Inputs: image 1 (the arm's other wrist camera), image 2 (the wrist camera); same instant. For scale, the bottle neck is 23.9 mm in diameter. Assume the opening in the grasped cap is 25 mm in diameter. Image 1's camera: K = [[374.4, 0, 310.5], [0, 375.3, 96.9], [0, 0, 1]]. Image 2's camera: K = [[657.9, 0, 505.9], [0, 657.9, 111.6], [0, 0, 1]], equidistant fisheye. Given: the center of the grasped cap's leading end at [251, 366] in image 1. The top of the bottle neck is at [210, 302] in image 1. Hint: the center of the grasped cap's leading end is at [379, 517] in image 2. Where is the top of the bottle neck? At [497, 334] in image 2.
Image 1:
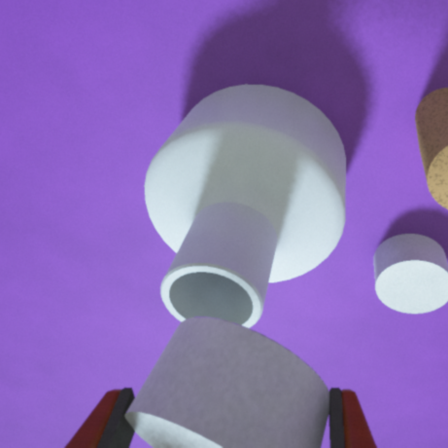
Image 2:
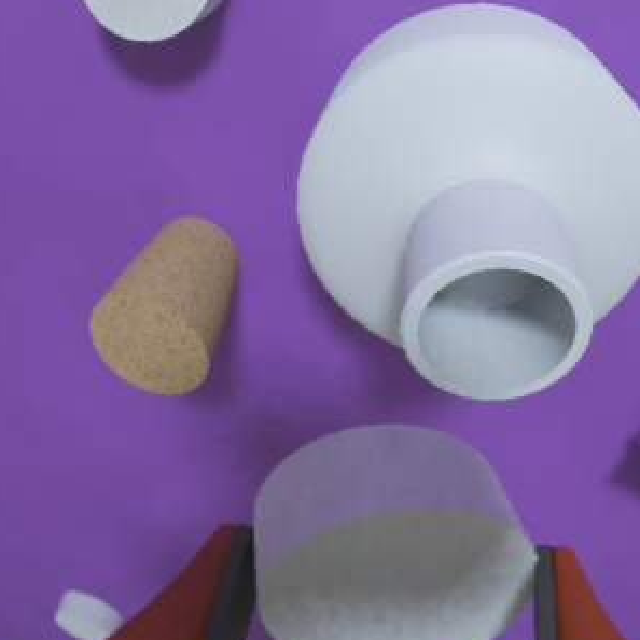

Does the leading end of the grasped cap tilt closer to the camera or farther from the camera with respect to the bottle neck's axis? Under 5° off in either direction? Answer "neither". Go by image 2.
farther

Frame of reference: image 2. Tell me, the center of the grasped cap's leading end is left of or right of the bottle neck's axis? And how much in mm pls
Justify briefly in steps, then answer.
Leading end at [379, 517], bottle neck at [497, 334]
Gap along the axis ≈ 18.8 mm
Pushed straight on, it lands at [387, 404]
Its miss has a component of 111.0 px left
Scale that way ≈ 7.89 px/mm
Offset = 111.0 / 7.89 = 14.1 mm
So: 14.1 mm left

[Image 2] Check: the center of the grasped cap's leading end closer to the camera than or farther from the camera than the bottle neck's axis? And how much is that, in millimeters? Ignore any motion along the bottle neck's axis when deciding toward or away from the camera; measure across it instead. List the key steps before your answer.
Image 2: leading end at [379, 517], bottle neck at [497, 334]
Image 1: leading end at [251, 366], bottle neck at [210, 302]
Let g be the gap along the axis, d the offset away from image 2's camera, and s the offset to the right in image 2
s ≈ -14.1 mm
In image 2 it looks 19.8 mm out along the axis: 0.63 g + 0.77 d + 0.11 s = 19.8
In image 1 it looks 7.0 mm out along the axis: 0.84 g - 0.53 d + 0.16 s = 7.0
Solving: g = 18.8 mm, d = 12.3 mm
So: 12.3 mm farther

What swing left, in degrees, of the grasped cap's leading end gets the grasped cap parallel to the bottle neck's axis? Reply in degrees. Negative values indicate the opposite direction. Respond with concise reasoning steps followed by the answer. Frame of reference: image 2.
Leading end at [379, 517]
10 mm back along its center line: [397, 582]
If it were straight, that would be at [375, 591]
The difference has a component of 22.8 px right
At about 9.96 px/mm, that's 22.8 / 9.96 = 2.3 mm
Its tail end leans asin(2.3 / 10) = 13° that way, so its leading end points left
So: -13

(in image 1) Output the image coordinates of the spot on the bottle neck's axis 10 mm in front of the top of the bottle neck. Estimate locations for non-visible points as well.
[194, 347]

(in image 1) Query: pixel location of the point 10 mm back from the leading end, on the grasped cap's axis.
[220, 441]

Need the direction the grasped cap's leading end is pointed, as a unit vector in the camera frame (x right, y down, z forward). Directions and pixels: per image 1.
[0.32, -0.52, 0.79]

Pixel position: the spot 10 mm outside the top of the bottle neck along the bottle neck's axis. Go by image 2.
[504, 389]

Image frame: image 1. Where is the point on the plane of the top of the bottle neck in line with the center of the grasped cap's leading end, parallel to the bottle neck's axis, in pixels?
[272, 271]
